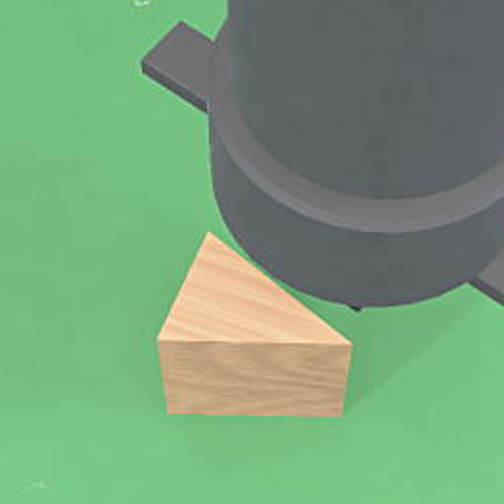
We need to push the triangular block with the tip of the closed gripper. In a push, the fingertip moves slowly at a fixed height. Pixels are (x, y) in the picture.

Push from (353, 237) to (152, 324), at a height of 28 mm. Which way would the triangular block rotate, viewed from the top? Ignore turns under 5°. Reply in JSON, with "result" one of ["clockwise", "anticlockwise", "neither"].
{"result": "anticlockwise"}
